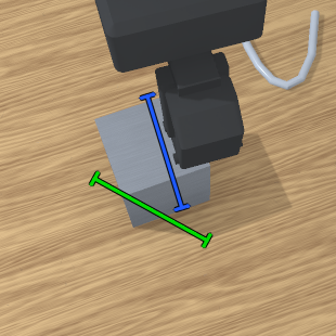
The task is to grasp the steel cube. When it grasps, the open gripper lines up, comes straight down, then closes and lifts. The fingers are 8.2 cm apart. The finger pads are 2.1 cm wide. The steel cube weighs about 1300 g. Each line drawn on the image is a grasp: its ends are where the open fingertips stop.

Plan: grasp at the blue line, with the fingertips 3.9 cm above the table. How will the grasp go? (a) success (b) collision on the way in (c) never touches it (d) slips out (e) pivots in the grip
a
